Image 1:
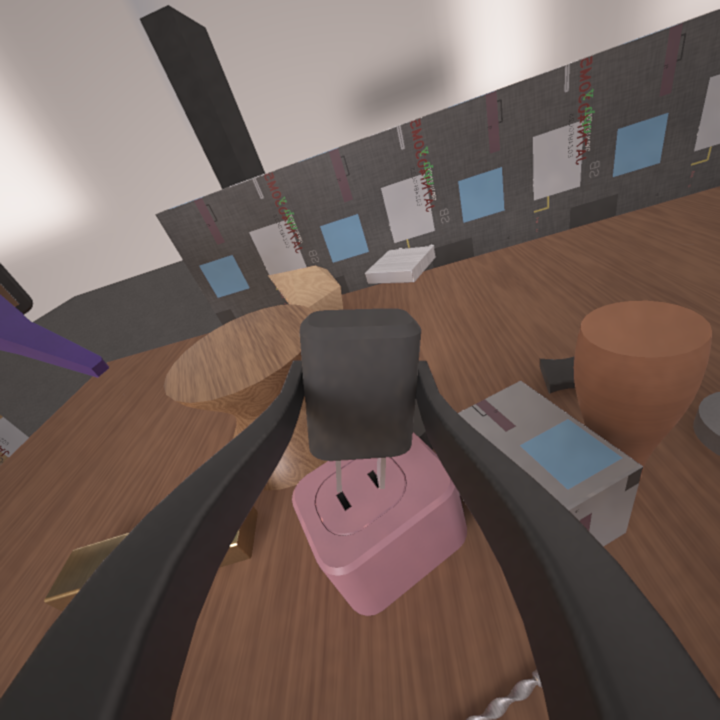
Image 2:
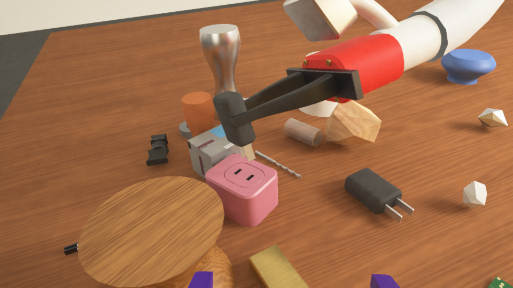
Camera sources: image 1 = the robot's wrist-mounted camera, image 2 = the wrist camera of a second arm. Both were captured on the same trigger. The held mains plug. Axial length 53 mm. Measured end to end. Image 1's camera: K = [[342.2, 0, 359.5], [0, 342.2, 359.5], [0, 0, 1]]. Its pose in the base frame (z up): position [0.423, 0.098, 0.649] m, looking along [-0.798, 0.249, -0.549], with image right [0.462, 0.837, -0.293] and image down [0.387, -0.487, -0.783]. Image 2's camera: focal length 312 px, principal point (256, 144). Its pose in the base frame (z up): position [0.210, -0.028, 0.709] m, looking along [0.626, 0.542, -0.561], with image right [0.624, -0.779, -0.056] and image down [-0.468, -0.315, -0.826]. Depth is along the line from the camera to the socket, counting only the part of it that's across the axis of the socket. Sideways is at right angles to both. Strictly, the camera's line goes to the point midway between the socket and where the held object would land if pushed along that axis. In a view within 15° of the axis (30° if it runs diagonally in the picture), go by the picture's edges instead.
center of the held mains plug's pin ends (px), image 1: (359, 483)
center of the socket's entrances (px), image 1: (359, 489)
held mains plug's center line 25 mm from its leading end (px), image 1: (359, 415)
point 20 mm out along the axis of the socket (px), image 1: (340, 452)
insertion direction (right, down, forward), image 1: [0.29, 0.78, 0.55]
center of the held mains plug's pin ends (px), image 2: (248, 158)
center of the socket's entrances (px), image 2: (244, 174)
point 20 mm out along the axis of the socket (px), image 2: (241, 154)
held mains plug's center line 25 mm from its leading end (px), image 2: (238, 129)
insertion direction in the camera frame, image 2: [0.06, 0.83, 0.56]
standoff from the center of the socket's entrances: 12 mm
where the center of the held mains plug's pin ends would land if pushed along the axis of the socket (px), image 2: (249, 169)
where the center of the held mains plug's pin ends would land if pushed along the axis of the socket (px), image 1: (370, 504)
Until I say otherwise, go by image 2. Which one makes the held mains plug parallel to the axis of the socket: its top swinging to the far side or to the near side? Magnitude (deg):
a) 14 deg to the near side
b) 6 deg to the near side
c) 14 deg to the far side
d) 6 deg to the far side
a
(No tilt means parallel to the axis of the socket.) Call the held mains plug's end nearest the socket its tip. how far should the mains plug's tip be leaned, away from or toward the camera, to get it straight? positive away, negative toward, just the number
+14°
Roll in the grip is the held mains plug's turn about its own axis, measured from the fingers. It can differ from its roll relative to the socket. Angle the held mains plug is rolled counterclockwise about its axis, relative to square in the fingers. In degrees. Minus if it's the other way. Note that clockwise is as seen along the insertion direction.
5
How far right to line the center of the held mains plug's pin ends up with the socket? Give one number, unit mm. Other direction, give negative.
-5
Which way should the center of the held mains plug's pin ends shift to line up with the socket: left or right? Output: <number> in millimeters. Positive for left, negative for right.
5
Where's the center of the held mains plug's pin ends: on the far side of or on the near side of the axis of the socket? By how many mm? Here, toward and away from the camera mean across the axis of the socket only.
5 mm to the far side
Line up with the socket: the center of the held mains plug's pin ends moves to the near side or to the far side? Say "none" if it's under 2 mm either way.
near side
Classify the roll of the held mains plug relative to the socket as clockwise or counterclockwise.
clockwise
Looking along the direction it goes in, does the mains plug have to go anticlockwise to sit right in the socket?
Yes
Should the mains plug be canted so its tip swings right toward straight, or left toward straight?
Left
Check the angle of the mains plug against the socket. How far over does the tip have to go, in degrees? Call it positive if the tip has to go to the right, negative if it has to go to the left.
-14°
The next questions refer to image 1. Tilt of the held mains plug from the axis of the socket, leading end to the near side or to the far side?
near side
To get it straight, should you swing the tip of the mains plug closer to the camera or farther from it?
farther
